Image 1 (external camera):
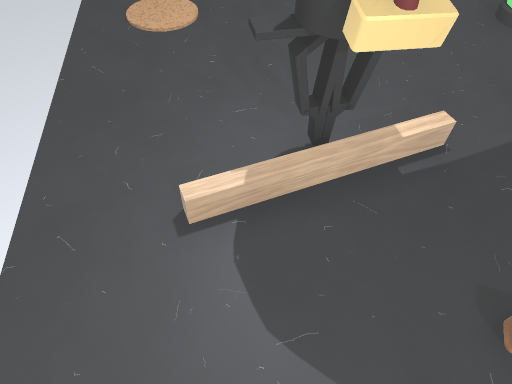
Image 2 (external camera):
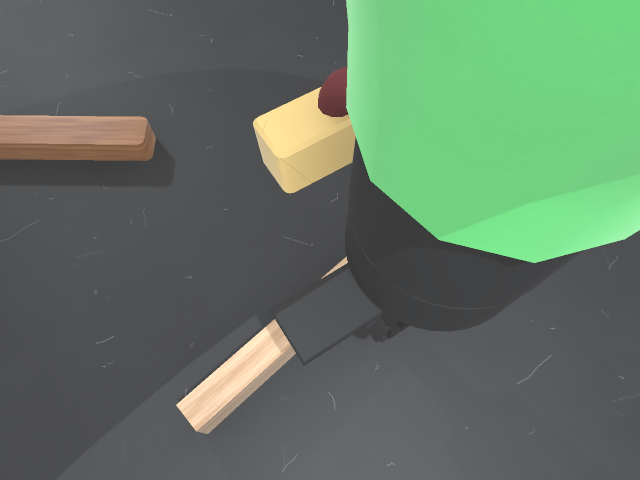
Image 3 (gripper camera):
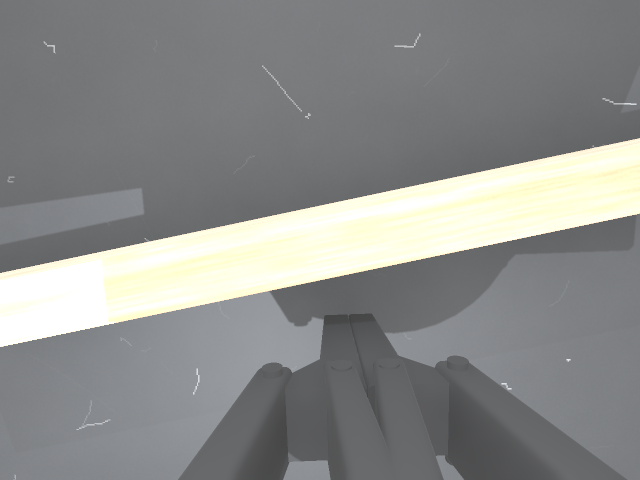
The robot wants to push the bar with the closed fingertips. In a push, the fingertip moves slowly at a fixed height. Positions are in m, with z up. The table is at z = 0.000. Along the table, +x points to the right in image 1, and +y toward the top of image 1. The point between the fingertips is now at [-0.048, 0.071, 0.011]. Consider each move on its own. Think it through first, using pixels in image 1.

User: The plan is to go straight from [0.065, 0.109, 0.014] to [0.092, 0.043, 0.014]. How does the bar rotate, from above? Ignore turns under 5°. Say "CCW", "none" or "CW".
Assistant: Center of mass: [327, 162]
Path: [423, 113] to [474, 159]
Looking along the push, its line passes 0.128 m left of the center of mass.
Pushing on the left turns it clockwise.
Answer: CW

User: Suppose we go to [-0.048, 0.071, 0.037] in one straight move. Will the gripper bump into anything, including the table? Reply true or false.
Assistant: Path of the gripper's tip: [317, 138] to [322, 116]
Height above the table: 0.011 m to 0.037 m
Nothing is in the way.
Answer: false

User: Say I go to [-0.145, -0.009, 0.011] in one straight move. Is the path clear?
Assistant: Path of the gripper's tip: [317, 138] to [208, 202]
Height above the table: 0.011 m to 0.011 m
After 0.049 m, a finger hits the bar at [299, 151].
Answer: No

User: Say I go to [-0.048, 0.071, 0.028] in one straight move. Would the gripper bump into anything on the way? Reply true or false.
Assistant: Path of the gripper's tip: [317, 138] to [320, 124]
Height above the table: 0.011 m to 0.028 m
Nothing is in the way.
Answer: false

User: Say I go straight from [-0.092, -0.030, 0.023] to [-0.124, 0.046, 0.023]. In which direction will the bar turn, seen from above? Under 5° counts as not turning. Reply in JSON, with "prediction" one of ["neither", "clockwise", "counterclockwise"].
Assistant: Center of mass: [327, 162]
Path: [276, 215] to [237, 145]
Looking along the push, its line passes 0.070 m left of the center of mass.
Pushing on the left turns it clockwise.
Answer: {"prediction": "clockwise"}
